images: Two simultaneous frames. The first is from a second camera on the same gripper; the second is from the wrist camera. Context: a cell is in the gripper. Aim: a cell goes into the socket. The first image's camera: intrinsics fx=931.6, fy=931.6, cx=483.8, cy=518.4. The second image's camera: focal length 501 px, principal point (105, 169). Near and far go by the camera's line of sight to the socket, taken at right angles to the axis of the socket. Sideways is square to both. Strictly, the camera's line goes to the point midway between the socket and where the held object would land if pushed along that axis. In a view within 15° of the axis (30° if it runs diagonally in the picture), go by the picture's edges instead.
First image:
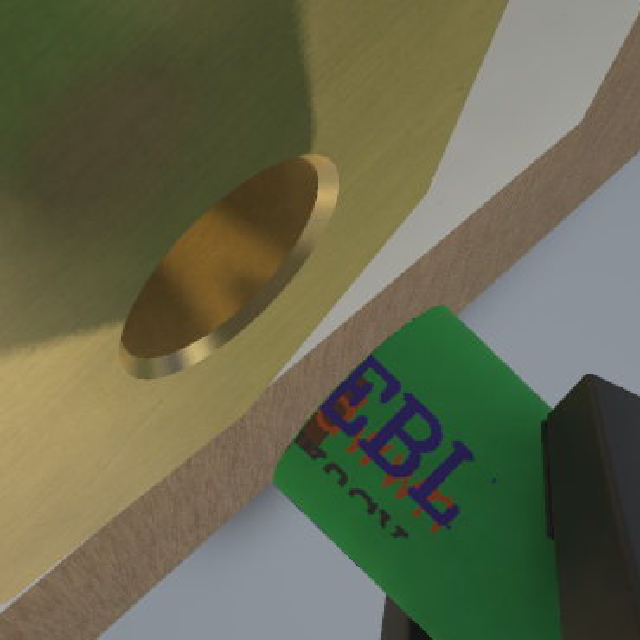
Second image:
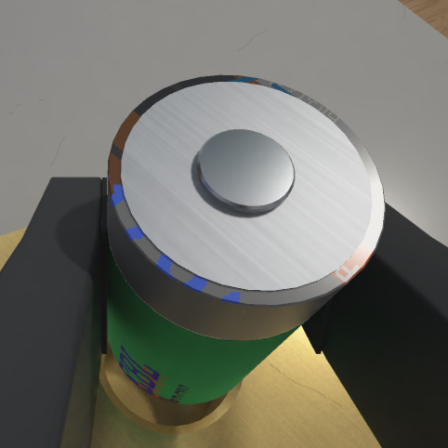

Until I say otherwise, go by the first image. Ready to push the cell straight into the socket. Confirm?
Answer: Yes. It's lined up and straight, so push it straight in.
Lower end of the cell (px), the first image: (360, 395)
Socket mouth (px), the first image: (235, 273)
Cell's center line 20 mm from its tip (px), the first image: (467, 500)
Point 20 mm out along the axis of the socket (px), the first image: (342, 377)
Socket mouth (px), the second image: (169, 350)
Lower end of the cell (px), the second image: (180, 323)
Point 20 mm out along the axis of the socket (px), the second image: (178, 328)
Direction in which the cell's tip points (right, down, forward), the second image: [0.00, 0.56, 0.83]
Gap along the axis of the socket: 23.4 mm
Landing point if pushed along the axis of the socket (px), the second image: (169, 350)
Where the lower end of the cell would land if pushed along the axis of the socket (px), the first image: (235, 273)
